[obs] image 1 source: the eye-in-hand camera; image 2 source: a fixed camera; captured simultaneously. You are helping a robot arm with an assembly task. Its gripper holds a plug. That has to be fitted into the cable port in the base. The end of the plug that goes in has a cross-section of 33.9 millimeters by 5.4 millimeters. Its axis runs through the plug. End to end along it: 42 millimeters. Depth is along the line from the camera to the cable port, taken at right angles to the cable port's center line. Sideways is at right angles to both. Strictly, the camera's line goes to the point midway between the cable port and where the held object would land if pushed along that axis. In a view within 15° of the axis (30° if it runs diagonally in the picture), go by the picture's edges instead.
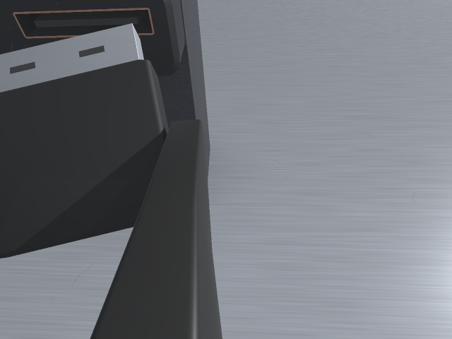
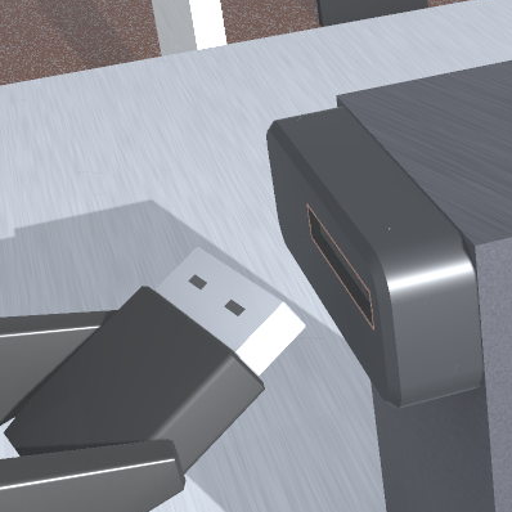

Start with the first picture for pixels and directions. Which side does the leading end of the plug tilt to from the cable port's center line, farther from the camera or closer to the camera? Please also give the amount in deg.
Closer, 7°
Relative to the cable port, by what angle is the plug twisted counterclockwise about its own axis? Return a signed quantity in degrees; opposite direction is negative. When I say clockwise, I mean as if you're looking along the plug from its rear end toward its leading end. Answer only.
4
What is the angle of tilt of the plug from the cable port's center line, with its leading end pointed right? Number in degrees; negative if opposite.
-32
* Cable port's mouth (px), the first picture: x=84, y=23
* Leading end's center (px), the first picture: x=62, y=48
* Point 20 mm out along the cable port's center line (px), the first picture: x=51, y=60
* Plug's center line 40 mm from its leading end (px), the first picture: x=82, y=226
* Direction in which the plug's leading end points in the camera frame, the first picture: [-0.23, -0.94, 0.24]
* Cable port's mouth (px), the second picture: x=338, y=262
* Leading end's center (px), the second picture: x=248, y=283
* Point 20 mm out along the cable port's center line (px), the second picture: x=212, y=292
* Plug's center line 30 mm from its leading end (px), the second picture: x=108, y=428
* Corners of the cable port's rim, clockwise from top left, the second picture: x=307, y=205, x=369, y=293, x=373, y=327, x=311, y=236
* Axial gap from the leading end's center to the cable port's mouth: 14.3 mm
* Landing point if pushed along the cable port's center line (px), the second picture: x=338, y=262
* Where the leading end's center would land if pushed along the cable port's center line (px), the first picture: x=84, y=23
